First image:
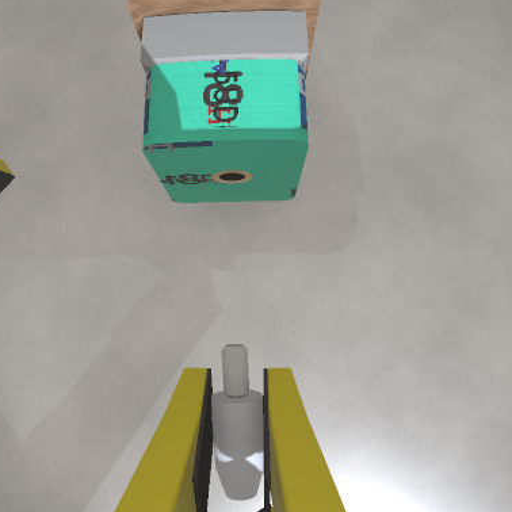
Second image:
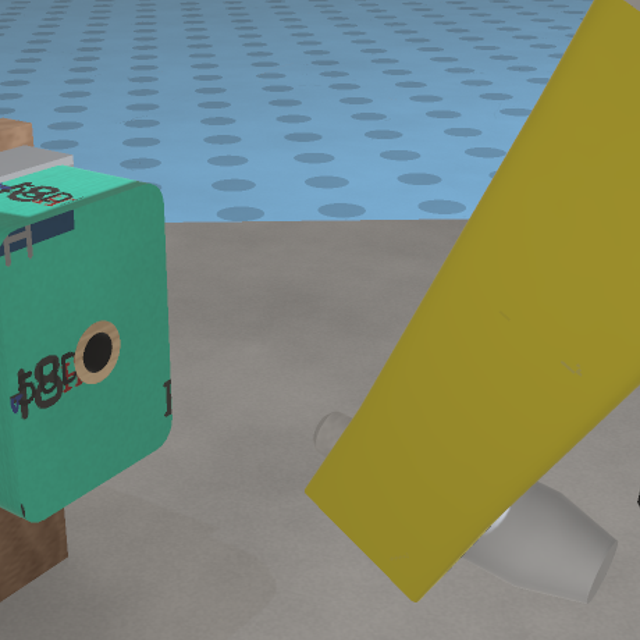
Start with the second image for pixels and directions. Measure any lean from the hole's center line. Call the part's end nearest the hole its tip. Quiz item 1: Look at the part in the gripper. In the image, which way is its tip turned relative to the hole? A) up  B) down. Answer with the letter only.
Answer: A

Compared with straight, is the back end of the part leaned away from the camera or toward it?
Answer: Away from the camera
